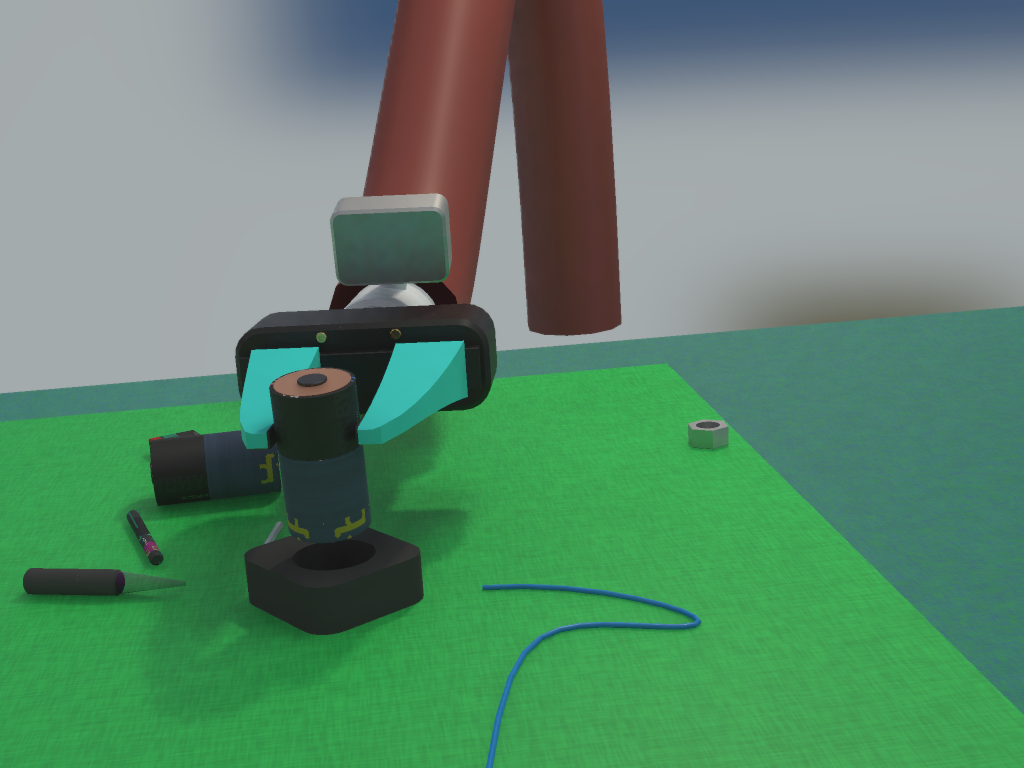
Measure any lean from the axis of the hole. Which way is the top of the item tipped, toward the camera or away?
toward
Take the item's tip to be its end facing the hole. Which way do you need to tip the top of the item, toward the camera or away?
away
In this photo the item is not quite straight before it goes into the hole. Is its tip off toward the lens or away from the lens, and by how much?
Away from the lens, 6°
